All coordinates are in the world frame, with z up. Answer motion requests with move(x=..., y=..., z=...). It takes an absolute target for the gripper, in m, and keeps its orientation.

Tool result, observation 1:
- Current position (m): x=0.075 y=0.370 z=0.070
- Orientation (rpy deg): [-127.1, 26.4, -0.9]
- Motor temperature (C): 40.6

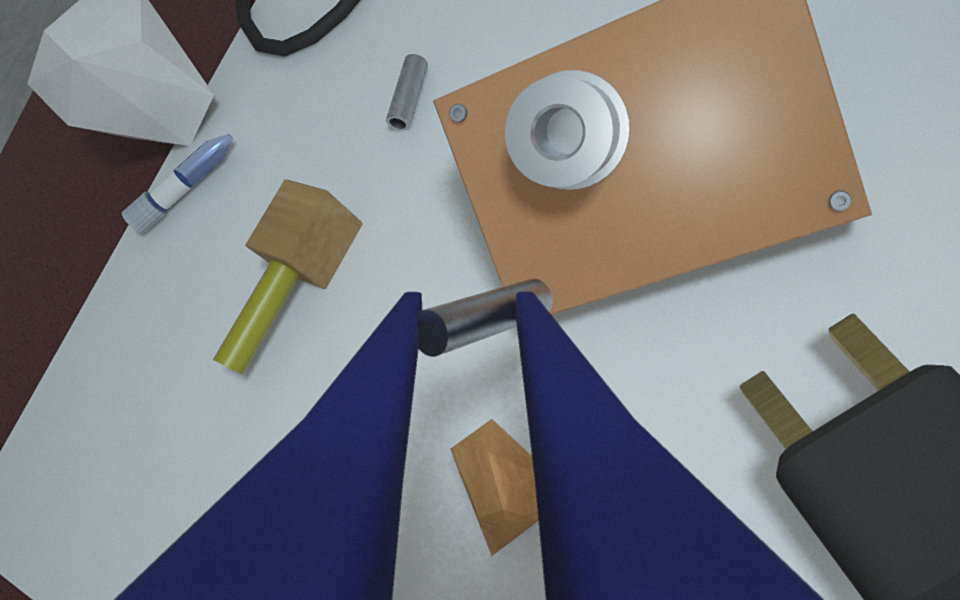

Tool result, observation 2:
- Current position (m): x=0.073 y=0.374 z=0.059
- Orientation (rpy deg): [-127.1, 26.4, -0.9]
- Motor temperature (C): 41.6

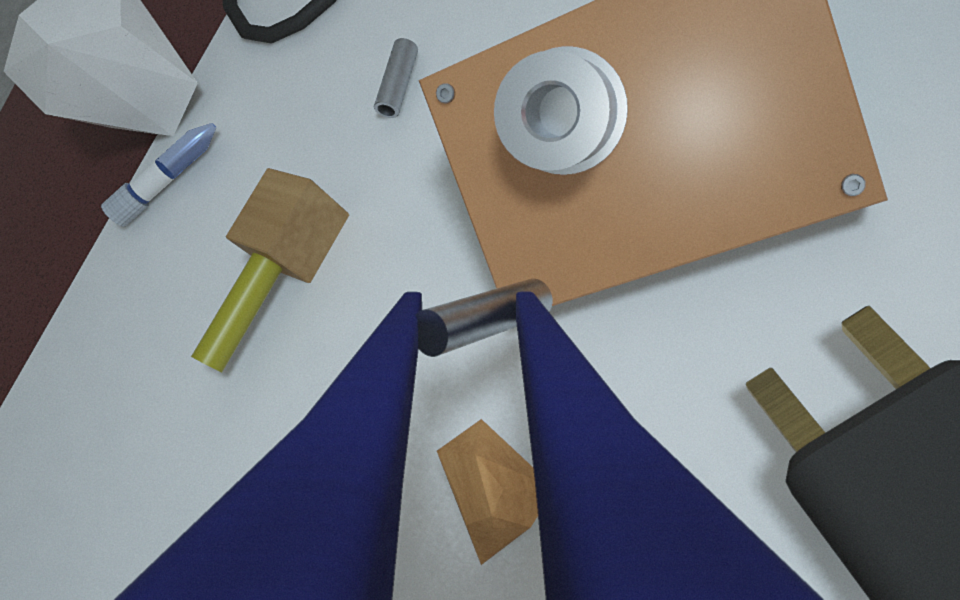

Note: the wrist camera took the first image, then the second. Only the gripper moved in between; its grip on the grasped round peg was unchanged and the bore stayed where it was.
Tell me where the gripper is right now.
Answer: x=0.073 y=0.374 z=0.059
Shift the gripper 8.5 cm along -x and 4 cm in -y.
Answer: move(x=-0.012, y=0.334, z=0.059)
